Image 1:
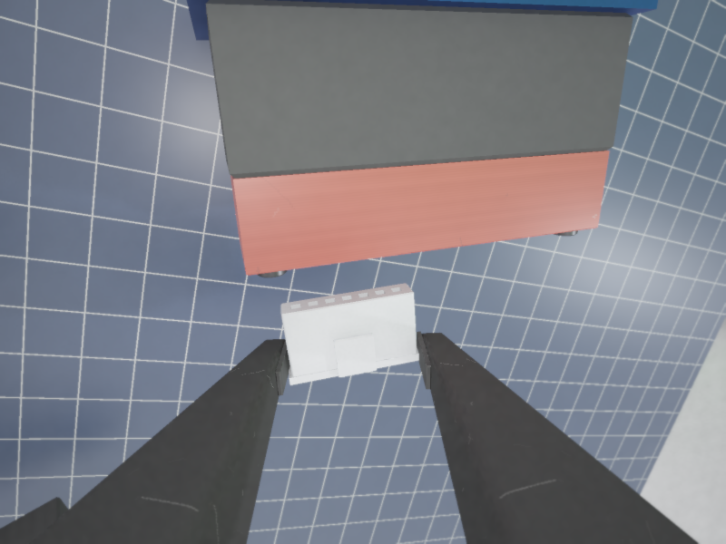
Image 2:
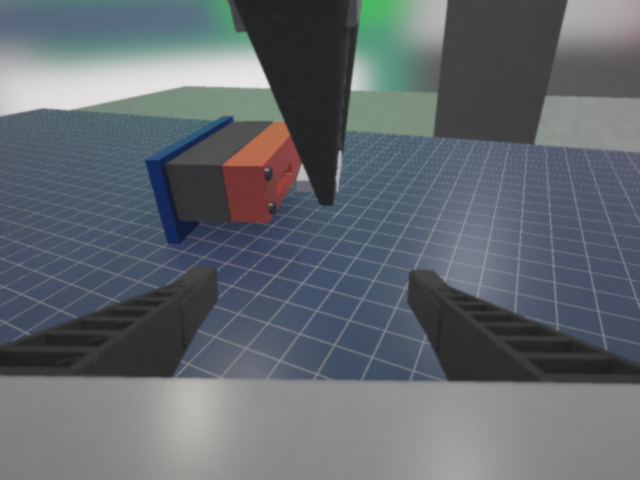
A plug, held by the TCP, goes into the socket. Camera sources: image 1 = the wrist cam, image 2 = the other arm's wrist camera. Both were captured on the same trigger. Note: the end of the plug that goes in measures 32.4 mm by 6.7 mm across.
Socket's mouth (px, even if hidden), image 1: [379, 234]
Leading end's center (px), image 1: [346, 297]
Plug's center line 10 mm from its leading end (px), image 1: [351, 333]
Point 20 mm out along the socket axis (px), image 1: [381, 304]
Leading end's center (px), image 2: [301, 171]
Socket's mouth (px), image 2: [284, 177]
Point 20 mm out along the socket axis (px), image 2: [320, 178]
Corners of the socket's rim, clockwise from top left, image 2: [291, 161], [292, 173], [277, 195], [276, 182]
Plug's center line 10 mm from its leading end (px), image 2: [321, 171]
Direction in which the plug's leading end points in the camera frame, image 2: [-0.99, -0.02, 0.12]
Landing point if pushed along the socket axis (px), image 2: [277, 170]
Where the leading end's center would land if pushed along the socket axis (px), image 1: [344, 248]

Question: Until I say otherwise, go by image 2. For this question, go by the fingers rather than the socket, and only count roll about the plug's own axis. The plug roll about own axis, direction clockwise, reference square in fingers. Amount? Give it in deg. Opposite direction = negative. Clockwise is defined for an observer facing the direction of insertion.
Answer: 10

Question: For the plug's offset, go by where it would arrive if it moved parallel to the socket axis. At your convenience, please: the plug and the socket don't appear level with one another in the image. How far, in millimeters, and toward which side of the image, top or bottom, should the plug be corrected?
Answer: Toward the bottom, 3.6 mm

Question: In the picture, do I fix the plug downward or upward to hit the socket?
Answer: Fix it downward in the picture.

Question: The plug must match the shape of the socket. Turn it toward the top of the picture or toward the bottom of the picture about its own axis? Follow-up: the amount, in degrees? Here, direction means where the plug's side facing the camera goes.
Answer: Up, 7 degrees

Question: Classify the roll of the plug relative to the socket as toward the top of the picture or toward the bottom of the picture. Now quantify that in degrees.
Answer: Down, 7 degrees

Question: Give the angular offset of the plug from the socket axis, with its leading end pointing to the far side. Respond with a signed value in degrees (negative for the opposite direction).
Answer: -3

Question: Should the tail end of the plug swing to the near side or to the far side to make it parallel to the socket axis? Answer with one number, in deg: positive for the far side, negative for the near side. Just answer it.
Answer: -3

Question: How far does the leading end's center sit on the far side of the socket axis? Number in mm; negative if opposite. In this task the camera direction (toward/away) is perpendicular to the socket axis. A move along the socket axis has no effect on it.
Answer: -13.9
